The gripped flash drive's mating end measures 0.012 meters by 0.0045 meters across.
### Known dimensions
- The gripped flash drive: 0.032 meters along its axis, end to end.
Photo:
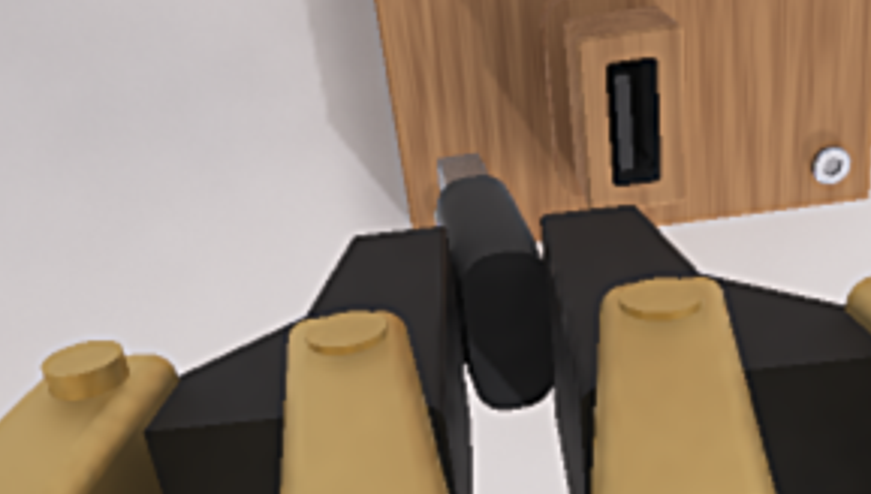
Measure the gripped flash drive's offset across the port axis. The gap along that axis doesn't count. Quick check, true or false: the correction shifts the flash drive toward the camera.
True
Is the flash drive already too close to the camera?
No
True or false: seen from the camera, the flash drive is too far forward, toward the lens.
False
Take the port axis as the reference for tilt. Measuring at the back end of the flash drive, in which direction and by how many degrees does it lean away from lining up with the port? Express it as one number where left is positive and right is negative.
-6°
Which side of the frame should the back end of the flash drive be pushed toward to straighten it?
Left
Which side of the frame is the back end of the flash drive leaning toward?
Right
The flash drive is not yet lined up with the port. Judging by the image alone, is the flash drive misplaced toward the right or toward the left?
Toward the left
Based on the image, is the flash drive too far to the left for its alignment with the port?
Yes
